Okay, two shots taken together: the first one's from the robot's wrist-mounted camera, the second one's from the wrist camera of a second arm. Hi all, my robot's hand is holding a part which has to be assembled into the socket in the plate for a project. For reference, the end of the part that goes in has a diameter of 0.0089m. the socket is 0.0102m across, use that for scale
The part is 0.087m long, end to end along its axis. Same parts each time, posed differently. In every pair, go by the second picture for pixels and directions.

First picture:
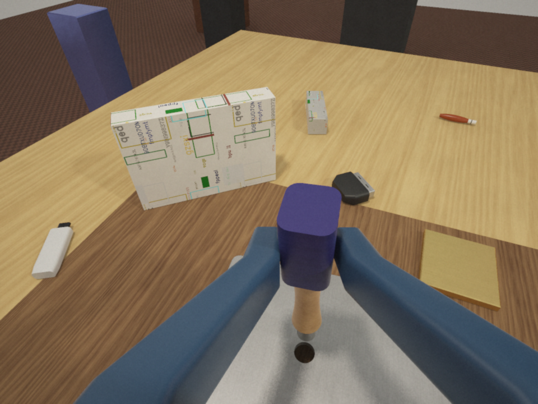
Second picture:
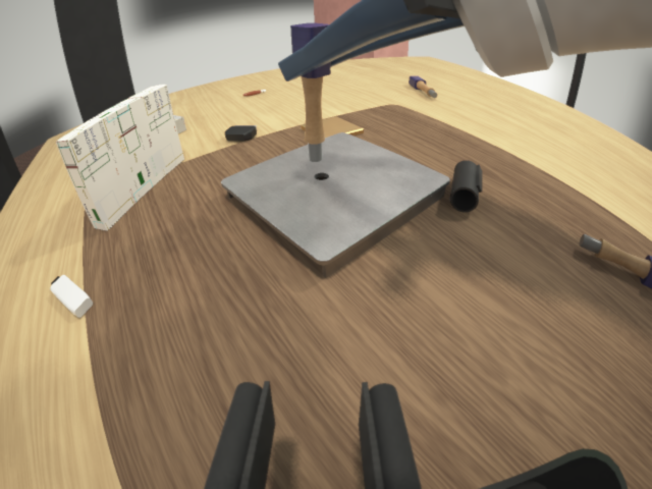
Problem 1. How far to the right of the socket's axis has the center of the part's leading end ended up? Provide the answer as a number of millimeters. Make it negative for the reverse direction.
-3.5
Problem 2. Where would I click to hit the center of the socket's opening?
x=321, y=176
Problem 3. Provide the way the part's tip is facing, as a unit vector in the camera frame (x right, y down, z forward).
[0.02, 0.70, 0.71]

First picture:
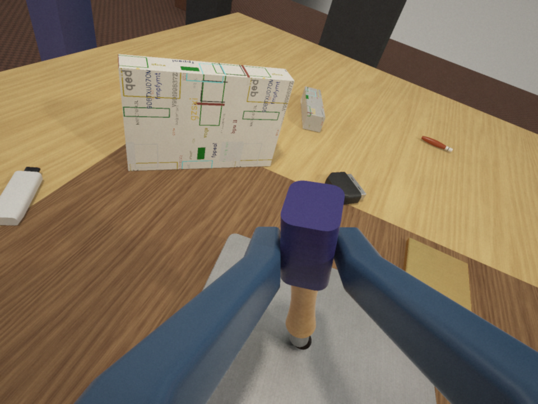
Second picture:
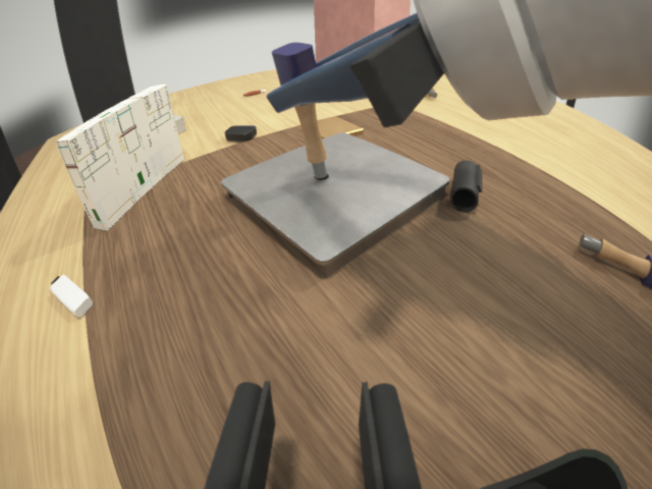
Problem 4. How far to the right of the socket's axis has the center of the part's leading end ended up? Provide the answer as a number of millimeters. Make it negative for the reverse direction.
-0.5
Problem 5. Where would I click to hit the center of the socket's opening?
x=321, y=176
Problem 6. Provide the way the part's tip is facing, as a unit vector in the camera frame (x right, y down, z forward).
[0.16, 0.59, 0.79]

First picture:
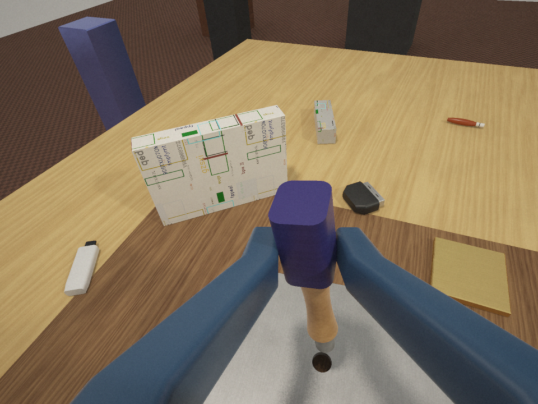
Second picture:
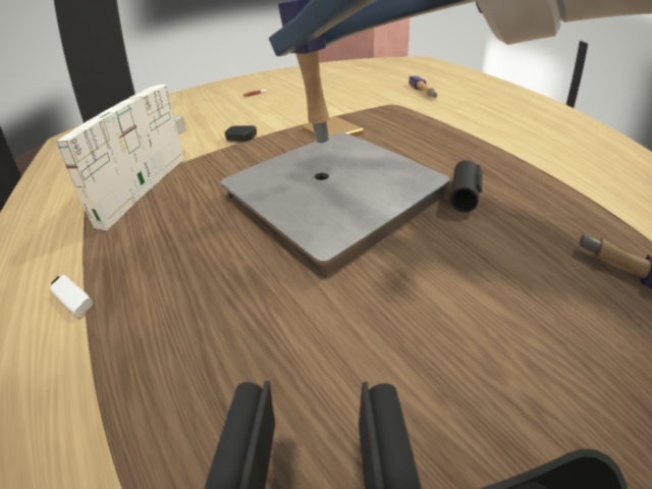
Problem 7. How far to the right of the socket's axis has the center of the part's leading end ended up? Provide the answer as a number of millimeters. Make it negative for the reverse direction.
1.4
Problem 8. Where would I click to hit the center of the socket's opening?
x=321, y=176
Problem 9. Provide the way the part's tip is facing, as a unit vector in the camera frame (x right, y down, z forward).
[0.14, 0.69, 0.71]

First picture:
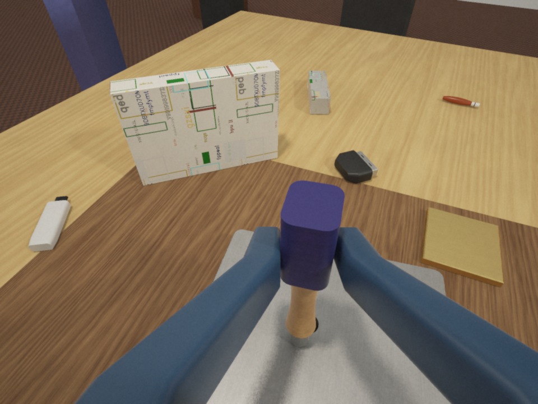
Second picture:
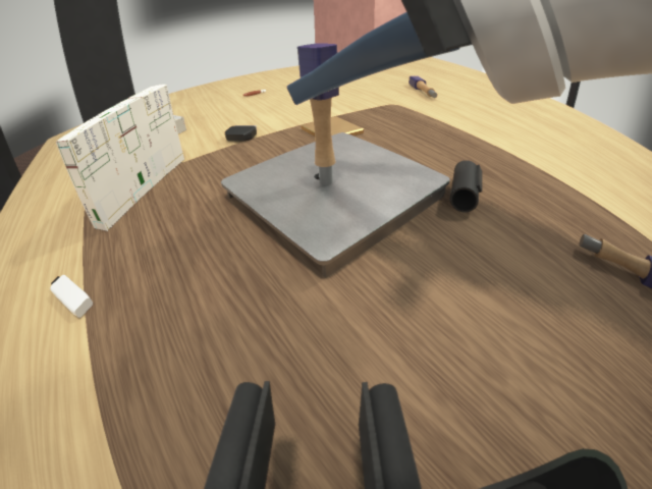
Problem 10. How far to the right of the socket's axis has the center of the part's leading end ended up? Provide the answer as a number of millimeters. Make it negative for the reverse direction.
3.1
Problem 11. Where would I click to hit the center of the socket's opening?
x=321, y=176
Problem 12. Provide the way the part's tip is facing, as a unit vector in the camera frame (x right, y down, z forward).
[0.06, 0.74, 0.67]
